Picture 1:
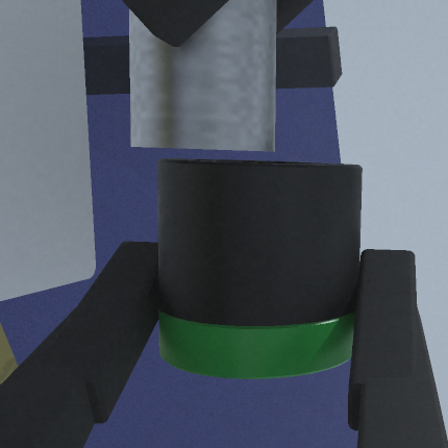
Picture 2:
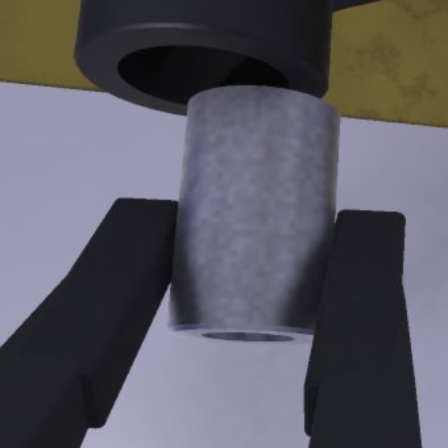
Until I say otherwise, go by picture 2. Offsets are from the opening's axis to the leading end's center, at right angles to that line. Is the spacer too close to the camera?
No.
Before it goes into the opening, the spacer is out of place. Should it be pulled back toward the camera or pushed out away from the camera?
Pulled back
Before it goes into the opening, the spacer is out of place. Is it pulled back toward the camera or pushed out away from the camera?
Pushed out
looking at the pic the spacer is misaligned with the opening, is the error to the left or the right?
to the right
